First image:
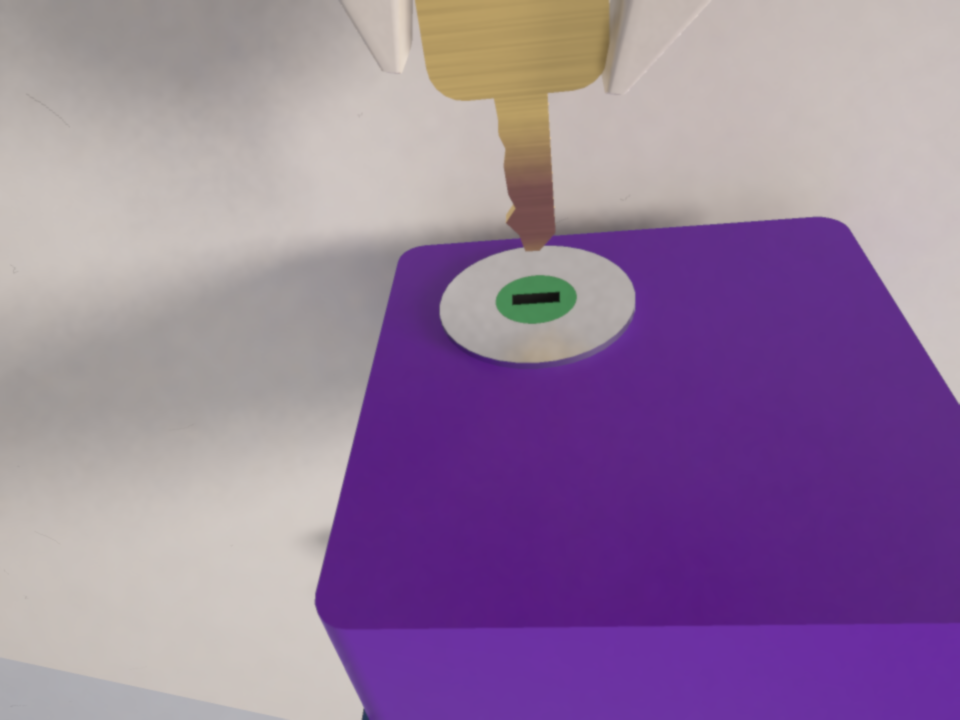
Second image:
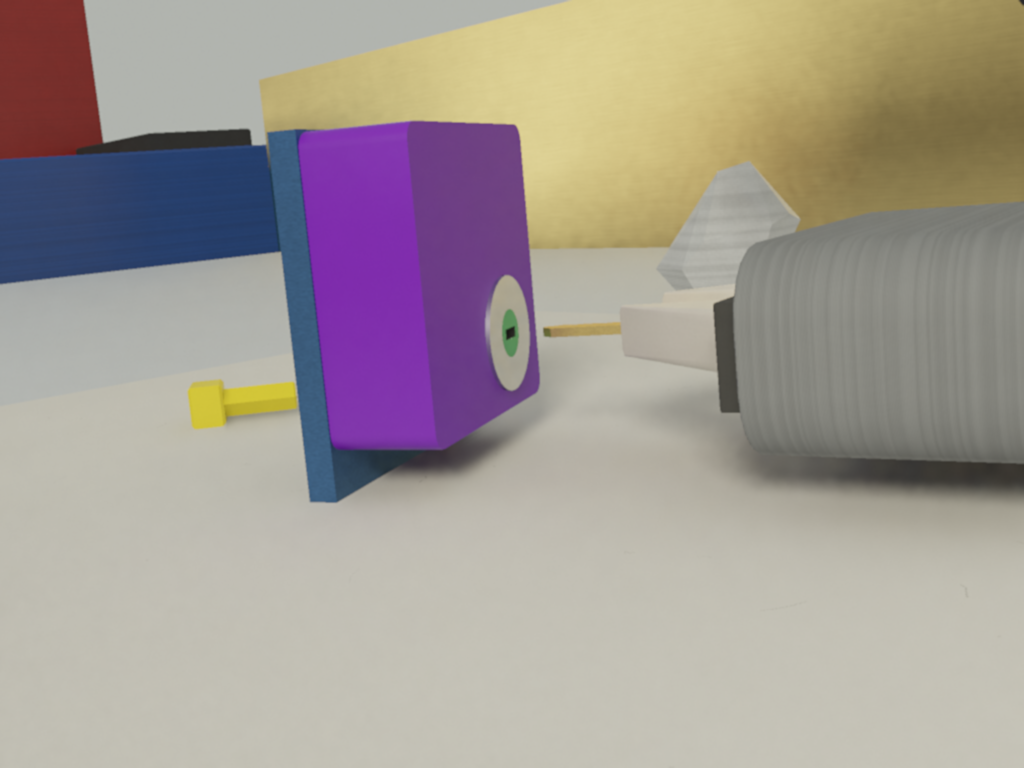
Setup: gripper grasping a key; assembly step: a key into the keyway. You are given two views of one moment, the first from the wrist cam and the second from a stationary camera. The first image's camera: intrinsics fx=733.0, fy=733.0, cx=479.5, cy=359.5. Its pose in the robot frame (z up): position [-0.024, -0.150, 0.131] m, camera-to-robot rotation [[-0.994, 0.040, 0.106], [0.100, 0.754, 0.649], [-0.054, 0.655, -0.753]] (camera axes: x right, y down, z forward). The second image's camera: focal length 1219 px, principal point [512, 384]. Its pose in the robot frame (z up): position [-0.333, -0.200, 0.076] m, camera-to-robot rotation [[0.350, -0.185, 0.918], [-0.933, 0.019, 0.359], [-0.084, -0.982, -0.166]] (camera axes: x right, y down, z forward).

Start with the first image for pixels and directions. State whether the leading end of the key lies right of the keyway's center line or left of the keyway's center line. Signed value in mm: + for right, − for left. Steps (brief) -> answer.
Tip at [532, 246], keyway at [535, 298]
Gap along the axis ≈ 10.0 mm
Pushed straight in, it lands at [537, 298]
Its miss has a component of 1.0 px right
Scale that way ≈ 6.14 px/mm
Offset = 1.0 / 6.14 = 0.2 mm
Answer: 0.2

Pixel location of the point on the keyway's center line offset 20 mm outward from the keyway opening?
[526, 187]

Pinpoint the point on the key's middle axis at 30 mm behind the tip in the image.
[516, 47]

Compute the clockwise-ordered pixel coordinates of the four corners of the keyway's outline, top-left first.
[512, 294], [559, 291], [560, 302], [511, 305]

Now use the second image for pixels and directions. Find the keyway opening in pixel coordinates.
[510, 333]

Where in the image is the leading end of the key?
[544, 331]

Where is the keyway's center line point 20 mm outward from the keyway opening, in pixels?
[579, 330]

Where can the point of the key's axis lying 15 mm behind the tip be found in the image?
[597, 329]

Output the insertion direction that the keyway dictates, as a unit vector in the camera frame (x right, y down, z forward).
[-0.94, 0.02, 0.34]

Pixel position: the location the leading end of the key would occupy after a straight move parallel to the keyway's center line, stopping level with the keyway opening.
[510, 332]
